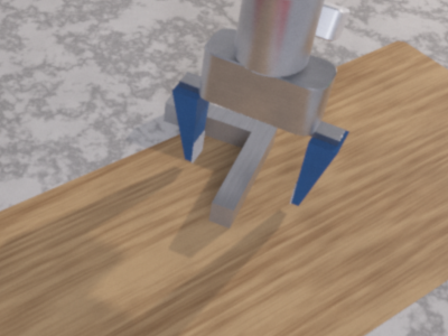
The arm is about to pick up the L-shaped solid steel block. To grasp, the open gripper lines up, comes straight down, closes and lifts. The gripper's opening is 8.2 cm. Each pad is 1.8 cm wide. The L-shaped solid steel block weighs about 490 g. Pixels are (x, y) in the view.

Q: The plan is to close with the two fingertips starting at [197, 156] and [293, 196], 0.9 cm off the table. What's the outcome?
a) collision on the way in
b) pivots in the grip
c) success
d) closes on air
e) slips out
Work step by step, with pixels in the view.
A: Way in: clear.
The fingers overlap it by 1.1 cm from their tips.
Width at the pads: 1.8 cm
Once gripped, the pads press on it head-on.
Weight: about 490 g
Center of mass: [229, 148], 3.0 cm horizontally from the middle of where it's gripped
The pads can hold that.
Answer: c
